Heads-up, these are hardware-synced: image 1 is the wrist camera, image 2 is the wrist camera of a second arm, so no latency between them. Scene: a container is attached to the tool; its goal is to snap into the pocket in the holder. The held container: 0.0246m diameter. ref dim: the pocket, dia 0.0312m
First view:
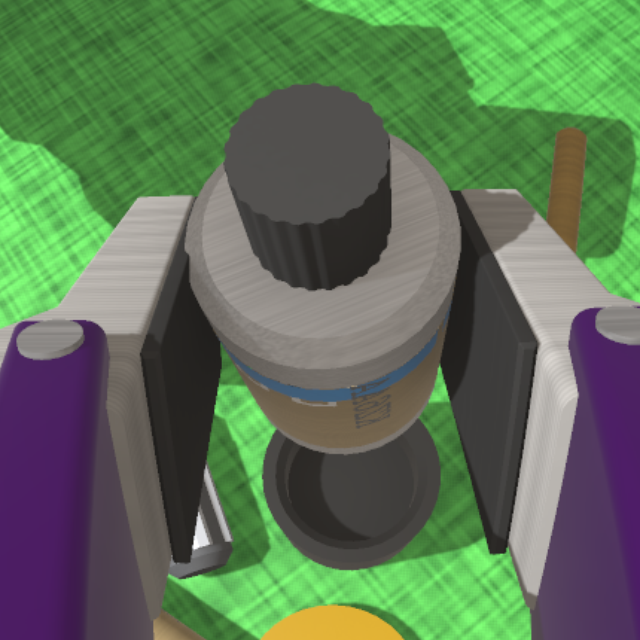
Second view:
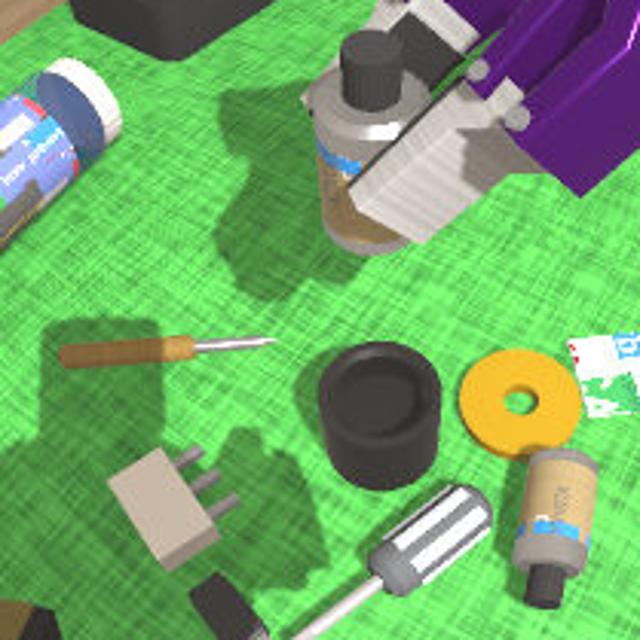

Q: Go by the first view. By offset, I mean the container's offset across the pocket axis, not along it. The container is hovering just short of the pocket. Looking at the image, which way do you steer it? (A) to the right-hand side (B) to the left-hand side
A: A

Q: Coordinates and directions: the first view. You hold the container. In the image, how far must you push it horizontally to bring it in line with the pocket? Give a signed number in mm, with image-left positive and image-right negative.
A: -1.9 mm

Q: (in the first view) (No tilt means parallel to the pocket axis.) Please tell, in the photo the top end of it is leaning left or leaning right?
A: left

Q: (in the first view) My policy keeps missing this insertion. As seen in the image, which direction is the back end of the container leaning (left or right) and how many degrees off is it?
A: Left, 3 degrees
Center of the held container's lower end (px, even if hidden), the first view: [343, 366]
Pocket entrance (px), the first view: [351, 474]
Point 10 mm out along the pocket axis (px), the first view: [352, 466]
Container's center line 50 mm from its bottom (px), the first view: [309, 170]
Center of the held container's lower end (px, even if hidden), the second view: [373, 221]
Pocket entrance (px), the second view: [379, 392]
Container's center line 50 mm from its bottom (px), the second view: [371, 58]
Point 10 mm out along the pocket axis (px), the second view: [378, 376]
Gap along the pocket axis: 84.4 mm
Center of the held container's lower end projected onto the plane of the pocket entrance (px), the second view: [381, 397]
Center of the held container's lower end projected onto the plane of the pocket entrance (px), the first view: [343, 473]
